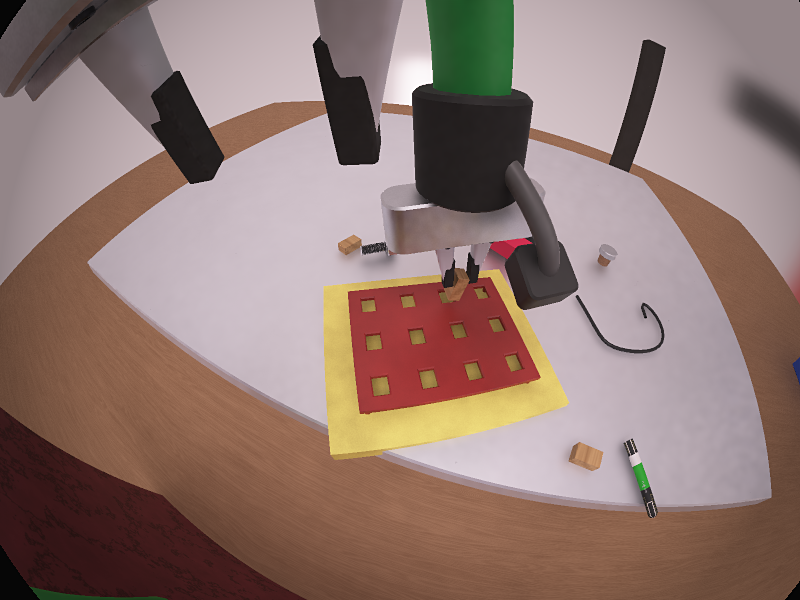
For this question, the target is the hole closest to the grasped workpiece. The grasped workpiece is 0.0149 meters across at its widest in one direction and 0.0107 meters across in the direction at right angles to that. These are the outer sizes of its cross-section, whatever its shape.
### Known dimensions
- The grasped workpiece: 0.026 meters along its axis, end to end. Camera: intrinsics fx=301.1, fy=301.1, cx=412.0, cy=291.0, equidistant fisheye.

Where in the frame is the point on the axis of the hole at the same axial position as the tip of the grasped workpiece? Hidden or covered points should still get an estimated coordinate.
(447, 287)
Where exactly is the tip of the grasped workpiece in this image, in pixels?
(451, 295)
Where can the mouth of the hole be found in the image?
(446, 295)
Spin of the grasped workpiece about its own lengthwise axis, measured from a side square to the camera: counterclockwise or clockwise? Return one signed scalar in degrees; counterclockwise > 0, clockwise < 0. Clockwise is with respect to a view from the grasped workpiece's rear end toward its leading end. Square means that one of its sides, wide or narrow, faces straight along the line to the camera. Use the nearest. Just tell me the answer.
34
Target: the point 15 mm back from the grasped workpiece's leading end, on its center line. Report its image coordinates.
(457, 282)
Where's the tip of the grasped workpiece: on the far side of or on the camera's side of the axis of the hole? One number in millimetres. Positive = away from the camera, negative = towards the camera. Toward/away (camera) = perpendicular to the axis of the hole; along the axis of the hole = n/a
-9.3
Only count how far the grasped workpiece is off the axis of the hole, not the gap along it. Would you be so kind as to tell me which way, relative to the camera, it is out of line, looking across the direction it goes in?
Toward the camera
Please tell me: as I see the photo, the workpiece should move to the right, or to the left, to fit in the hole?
To the left
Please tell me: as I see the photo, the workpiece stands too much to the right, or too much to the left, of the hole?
Too much to the right
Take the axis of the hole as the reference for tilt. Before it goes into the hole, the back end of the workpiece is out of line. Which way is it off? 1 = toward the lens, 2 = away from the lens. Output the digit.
2
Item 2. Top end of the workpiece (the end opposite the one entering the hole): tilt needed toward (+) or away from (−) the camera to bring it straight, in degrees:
6°
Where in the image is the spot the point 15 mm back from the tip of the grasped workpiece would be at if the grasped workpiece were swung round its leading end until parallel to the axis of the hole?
(453, 283)
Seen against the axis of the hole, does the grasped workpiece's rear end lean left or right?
Right
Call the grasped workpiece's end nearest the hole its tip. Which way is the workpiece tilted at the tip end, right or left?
Left
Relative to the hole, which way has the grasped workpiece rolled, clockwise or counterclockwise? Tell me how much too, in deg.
0 degrees
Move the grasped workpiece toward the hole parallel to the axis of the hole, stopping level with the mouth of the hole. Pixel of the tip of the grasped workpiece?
(449, 303)
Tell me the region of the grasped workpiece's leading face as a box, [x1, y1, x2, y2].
[444, 289, 458, 300]
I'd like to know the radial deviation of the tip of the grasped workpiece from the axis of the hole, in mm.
10.3 mm
